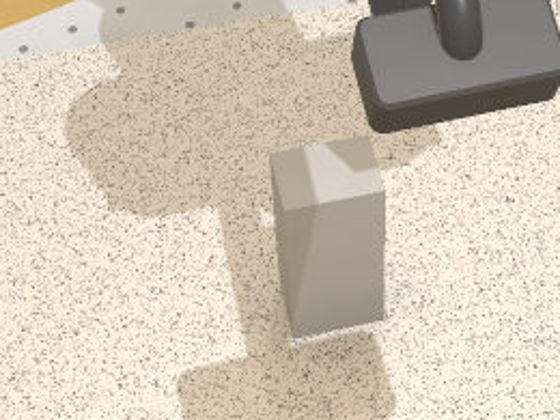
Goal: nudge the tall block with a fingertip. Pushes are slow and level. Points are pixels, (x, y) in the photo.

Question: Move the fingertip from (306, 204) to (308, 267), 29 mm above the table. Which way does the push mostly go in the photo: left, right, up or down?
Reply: down

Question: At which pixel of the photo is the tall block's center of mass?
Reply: (329, 240)

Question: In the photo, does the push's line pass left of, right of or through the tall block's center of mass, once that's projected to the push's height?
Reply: Left of it

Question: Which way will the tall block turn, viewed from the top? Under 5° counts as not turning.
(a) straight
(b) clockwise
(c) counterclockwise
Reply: c
